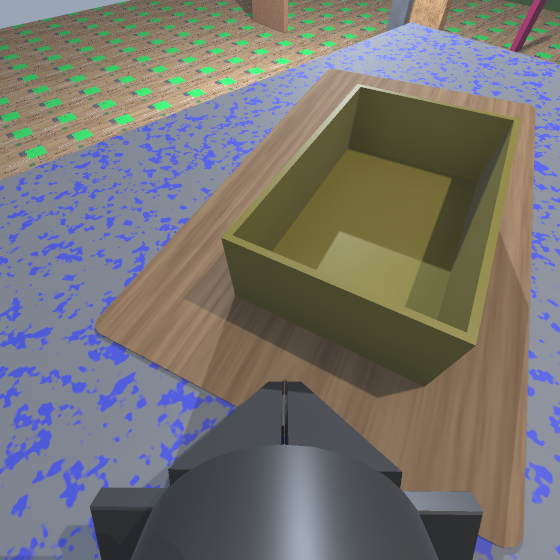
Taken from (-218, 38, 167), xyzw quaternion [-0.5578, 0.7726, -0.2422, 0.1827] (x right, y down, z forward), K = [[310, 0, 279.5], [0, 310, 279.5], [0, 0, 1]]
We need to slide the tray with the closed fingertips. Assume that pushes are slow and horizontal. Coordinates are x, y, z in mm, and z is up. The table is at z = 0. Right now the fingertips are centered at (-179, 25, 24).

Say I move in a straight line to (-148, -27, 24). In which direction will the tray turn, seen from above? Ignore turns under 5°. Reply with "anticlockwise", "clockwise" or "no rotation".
no rotation

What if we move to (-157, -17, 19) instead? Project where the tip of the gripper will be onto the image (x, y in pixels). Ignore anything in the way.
(346, 325)

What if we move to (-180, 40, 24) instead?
(252, 400)

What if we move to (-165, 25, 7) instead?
(276, 371)
